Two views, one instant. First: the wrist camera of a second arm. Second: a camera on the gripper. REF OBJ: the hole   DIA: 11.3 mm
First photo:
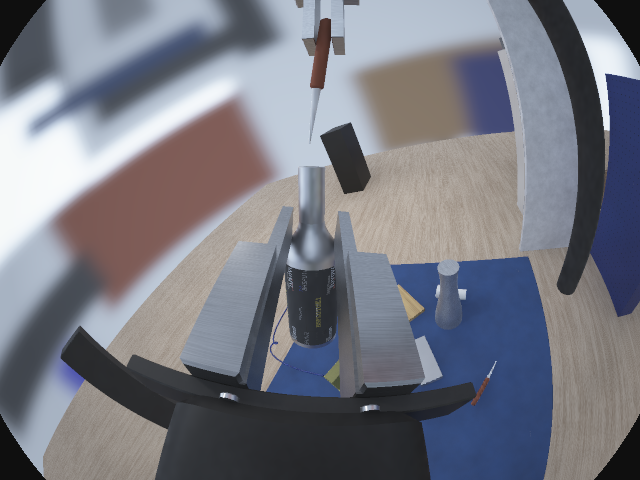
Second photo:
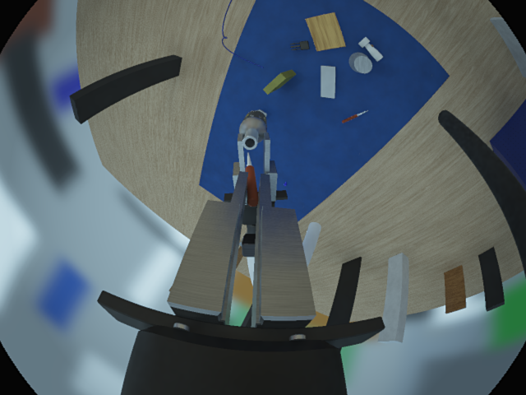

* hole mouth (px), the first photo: (311, 166)
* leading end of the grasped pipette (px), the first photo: (309, 144)
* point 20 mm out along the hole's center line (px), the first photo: (311, 135)
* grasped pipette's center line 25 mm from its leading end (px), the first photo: (314, 103)
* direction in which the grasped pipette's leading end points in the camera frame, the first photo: [-0.13, 0.90, 0.42]
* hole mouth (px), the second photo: (249, 143)
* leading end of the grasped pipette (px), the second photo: (248, 153)
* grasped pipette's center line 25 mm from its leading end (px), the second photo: (249, 163)
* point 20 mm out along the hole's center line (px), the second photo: (248, 148)
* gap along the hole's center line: 13.9 mm
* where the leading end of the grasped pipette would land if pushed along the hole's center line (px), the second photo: (249, 148)
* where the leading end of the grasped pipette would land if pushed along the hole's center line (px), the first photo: (309, 166)
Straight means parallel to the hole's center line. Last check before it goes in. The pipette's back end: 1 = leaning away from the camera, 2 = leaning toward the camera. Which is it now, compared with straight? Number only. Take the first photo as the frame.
2
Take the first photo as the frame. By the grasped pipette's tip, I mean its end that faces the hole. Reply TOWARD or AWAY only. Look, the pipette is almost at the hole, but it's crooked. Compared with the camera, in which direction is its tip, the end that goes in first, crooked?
AWAY
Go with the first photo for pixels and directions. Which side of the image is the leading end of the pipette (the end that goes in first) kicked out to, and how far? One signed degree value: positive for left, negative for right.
7°
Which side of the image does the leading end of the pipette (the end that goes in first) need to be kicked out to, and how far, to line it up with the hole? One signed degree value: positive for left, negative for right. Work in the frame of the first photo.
-7°
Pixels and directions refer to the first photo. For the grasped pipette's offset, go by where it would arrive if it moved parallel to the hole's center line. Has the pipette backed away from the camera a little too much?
No
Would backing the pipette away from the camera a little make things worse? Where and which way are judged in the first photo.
No
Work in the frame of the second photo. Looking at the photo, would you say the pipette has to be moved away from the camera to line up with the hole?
No
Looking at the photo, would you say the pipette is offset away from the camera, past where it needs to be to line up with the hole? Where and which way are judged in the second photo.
Yes
